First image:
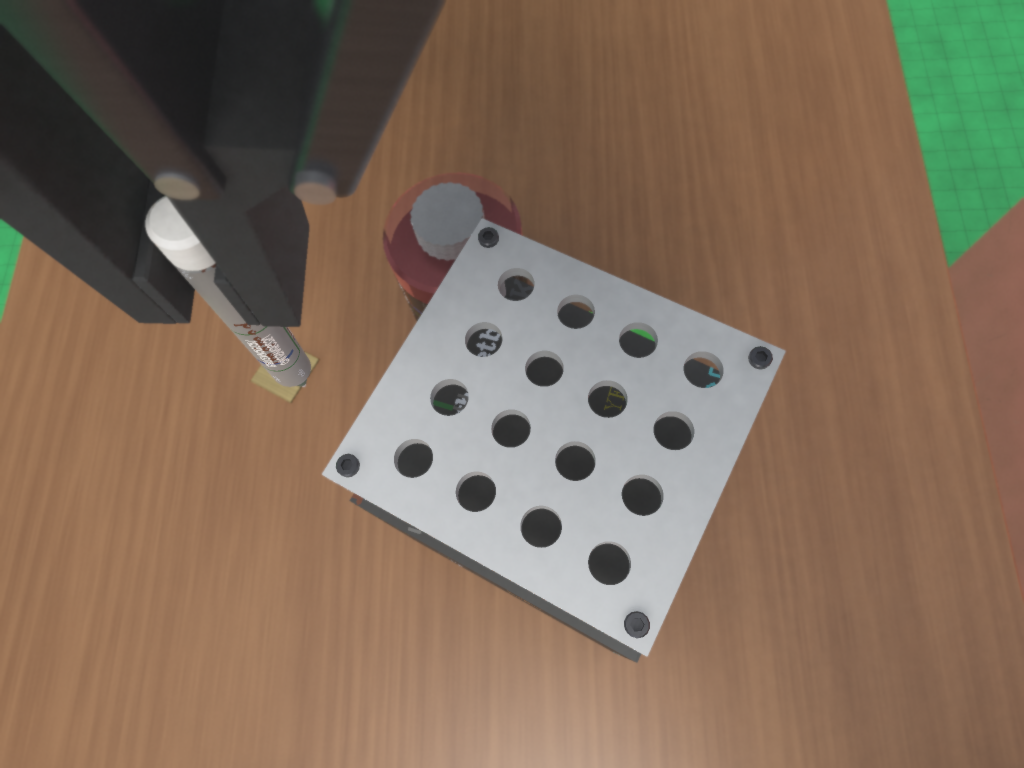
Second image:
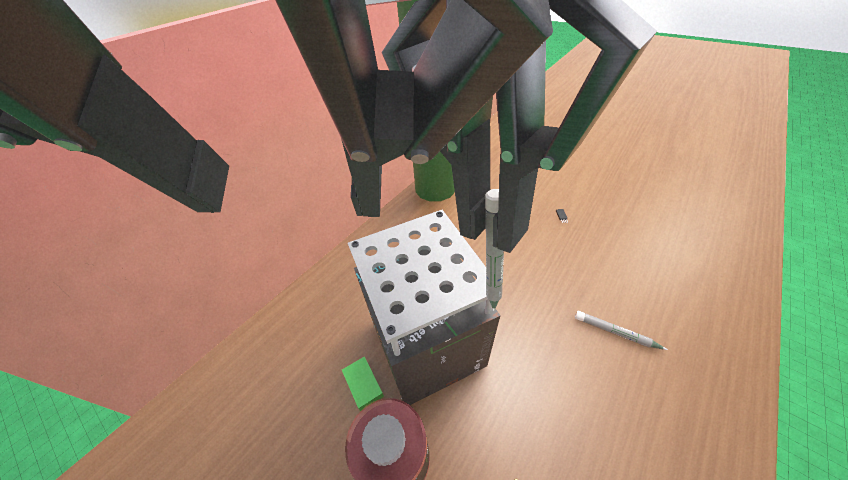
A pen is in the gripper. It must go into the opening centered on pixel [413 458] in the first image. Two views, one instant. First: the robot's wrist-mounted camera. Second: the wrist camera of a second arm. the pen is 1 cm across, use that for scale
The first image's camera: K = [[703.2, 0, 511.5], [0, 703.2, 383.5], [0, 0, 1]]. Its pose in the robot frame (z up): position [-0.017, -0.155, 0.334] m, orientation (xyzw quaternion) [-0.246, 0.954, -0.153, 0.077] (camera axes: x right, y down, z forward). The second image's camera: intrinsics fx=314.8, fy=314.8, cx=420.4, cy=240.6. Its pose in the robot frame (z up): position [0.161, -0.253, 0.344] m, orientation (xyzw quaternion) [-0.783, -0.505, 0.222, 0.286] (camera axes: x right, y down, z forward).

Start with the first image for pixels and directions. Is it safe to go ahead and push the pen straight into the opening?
Not yet. Tilt the pen's top 8° left and 3° up in the image, pivoting on its bottom. Move the pen 30.0 mm right and 19.4 mm down in the image. Then guide it straight in.
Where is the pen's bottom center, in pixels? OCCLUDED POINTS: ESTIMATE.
[304, 385]
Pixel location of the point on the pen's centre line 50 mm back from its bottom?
[253, 318]
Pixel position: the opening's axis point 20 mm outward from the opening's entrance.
[397, 439]
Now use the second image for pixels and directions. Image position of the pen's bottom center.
[493, 310]
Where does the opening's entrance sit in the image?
[469, 276]
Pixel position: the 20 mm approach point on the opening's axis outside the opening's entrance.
[471, 260]
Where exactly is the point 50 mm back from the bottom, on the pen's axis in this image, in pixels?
[494, 256]
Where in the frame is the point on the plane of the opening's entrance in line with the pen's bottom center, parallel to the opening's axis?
[492, 316]
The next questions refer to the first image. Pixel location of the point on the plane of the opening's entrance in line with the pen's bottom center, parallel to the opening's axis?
[313, 394]
